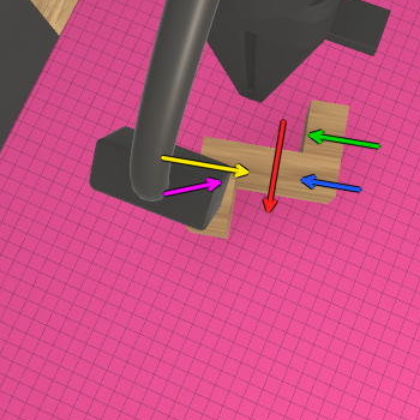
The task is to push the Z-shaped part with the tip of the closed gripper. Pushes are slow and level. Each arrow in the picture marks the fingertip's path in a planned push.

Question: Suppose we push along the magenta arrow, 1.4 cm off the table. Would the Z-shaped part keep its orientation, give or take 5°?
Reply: Yes
